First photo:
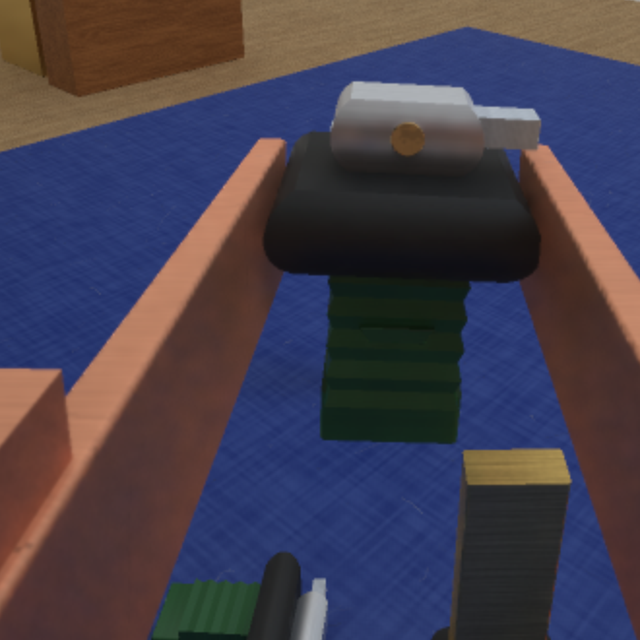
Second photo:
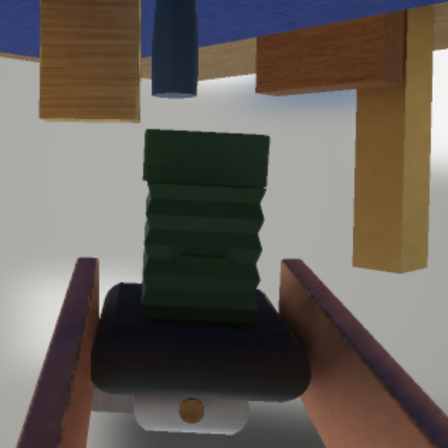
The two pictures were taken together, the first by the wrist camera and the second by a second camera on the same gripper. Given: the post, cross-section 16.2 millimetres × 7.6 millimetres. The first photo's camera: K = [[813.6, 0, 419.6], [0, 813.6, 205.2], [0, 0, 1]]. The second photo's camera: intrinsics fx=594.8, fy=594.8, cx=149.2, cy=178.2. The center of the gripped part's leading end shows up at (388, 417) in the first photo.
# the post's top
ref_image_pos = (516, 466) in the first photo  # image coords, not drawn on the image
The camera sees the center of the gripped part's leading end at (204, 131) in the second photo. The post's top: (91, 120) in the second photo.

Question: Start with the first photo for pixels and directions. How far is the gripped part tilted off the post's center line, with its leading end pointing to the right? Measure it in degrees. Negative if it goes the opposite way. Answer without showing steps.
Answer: -1

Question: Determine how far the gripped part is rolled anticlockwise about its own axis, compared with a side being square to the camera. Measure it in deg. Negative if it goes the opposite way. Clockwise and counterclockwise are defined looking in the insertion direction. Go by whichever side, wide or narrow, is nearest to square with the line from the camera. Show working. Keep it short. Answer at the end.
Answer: Across its leading end, its midline runs from (322, 415) to (454, 419)
Square to the camera, that would run from (322, 413) to (454, 421)
So it's rolled about 2° anticlockwise
Answer: 2

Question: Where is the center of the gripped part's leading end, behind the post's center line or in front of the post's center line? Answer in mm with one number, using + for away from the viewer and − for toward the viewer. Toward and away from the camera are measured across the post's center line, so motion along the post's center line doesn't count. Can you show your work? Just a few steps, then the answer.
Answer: The first photo: leading end at (388, 417), post at (516, 466)
The second photo: leading end at (204, 131), post at (91, 120)
Let g be the gap along the axis, d the offset away from the first photo's camera, and s the offset to the right in the first photo
s ≈ -21.1 mm
In the first photo it looks 4.5 mm out along the axis: 0.73 g + 0.68 d + 0.07 s = 4.5
In the second photo it looks 1.5 mm out along the axis: 1.0 g + 0.07 d = 1.5
Solving: g = 1.0 mm, d = 7.8 mm
Answer: 7.8

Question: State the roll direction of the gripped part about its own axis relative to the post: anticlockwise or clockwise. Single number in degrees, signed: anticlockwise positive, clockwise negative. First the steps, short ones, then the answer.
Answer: Across its leading end, its midline runs from (322, 415) to (454, 419)
Matched to the post, that would run from (322, 416) to (453, 418)
So it's rolled about 1° clockwise
Answer: -1

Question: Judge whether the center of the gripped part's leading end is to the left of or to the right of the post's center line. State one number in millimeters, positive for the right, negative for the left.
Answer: -21.1

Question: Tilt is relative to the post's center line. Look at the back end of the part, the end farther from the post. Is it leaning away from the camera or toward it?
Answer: Away

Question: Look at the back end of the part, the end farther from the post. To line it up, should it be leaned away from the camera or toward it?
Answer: Toward it

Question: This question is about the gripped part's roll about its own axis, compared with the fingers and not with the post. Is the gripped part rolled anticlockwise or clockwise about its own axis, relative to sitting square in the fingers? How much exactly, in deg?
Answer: 1° anticlockwise
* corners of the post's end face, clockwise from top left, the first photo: (462, 450), (561, 448), (572, 483), (467, 485)
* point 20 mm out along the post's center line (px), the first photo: (527, 362)
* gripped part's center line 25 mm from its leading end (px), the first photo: (396, 284)
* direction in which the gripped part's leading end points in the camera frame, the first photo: [-0.07, 0.93, 0.37]
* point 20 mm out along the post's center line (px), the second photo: (89, 239)
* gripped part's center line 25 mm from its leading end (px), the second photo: (196, 264)
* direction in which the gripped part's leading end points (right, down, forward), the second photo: [0.05, -0.99, -0.09]
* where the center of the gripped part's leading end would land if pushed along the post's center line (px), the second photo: (204, 126)
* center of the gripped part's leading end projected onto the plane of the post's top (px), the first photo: (388, 421)
